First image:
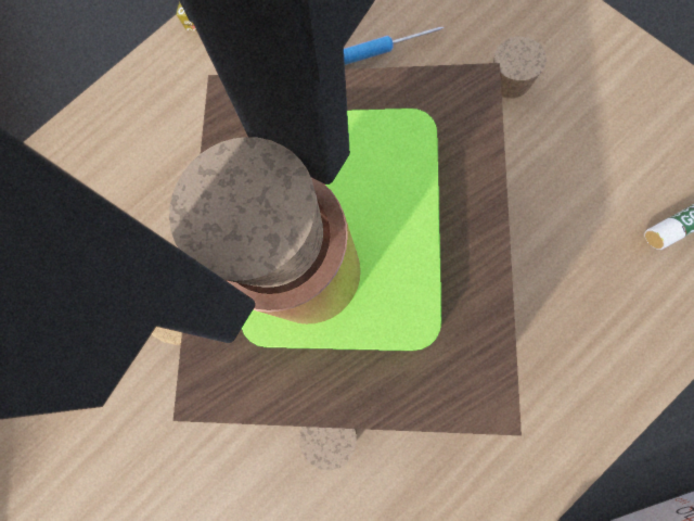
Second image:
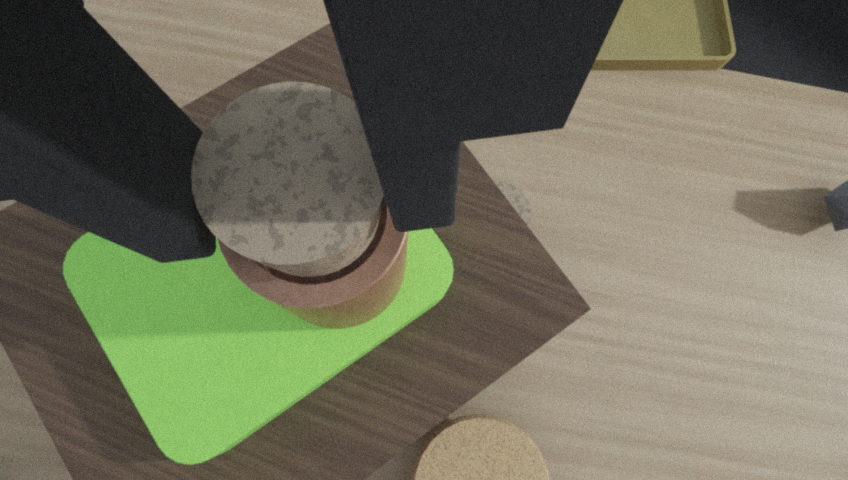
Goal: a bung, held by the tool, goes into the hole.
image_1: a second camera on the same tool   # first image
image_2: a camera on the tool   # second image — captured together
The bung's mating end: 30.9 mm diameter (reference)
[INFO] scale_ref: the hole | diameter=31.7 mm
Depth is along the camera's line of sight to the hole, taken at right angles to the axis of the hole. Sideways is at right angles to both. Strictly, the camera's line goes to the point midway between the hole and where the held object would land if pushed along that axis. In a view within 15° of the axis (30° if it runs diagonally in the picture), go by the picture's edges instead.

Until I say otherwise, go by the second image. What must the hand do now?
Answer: It's lined up and straight, so guide it straight in.
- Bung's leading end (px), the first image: (270,234)
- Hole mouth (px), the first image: (272,236)
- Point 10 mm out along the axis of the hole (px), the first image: (262,226)
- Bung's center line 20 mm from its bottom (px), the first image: (245,210)
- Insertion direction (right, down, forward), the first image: [0.10, 0.21, 0.97]
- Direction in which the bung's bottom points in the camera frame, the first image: [0.10, 0.21, 0.97]
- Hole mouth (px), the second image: (312,210)
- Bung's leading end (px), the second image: (311,208)
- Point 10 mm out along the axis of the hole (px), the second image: (304,195)
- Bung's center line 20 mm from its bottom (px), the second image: (293,175)
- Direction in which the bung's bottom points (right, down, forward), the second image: [-0.04, 0.24, 0.97]
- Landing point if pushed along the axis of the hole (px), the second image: (312,211)
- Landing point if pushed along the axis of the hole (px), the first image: (272,236)
